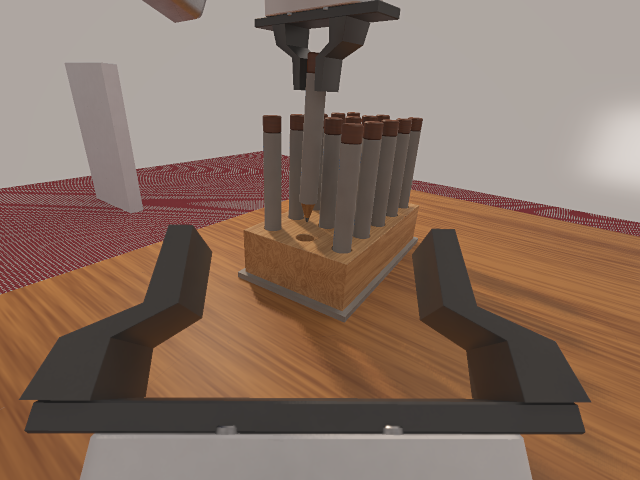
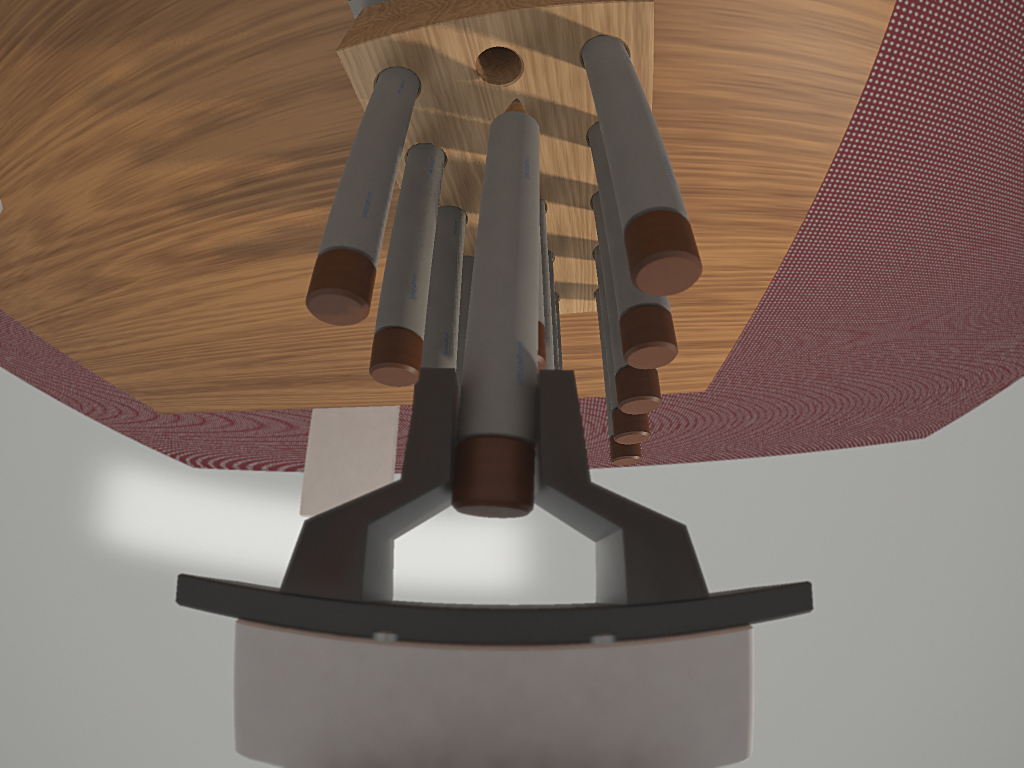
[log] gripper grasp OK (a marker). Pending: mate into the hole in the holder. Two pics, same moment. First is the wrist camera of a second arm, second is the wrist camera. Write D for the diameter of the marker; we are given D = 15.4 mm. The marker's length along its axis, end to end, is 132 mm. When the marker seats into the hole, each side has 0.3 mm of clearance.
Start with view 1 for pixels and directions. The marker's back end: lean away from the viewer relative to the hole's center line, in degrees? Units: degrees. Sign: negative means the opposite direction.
-2

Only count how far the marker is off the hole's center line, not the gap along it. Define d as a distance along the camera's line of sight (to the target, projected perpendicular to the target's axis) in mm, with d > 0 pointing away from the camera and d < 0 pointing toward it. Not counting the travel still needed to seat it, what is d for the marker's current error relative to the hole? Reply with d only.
10

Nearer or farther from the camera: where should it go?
nearer

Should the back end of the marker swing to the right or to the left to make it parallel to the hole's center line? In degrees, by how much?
Left, 2 degrees

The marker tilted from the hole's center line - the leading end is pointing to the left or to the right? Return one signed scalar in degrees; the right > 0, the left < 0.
-2

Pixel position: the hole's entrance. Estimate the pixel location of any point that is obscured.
(305, 237)

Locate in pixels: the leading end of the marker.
(306, 221)

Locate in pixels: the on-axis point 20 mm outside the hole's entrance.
(306, 216)

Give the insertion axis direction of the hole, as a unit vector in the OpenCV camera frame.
[-0.05, 0.91, 0.41]

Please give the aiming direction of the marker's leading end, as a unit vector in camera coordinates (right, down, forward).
[-0.08, 0.89, 0.44]

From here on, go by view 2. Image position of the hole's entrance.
(498, 67)

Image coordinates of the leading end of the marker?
(516, 100)

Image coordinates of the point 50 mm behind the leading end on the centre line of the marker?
(510, 195)

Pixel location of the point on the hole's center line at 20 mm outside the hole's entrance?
(497, 95)

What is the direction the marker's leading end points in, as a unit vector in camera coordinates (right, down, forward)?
[0.05, -0.91, 0.41]

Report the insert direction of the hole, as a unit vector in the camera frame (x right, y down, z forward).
[0.00, -0.91, 0.40]

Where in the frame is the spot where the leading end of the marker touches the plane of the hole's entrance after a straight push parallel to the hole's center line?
(516, 85)

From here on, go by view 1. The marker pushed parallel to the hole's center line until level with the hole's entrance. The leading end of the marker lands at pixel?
(306, 233)

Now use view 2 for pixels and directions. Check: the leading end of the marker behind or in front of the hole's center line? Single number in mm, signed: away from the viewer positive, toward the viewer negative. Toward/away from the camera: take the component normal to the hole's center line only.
8

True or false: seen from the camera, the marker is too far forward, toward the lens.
False
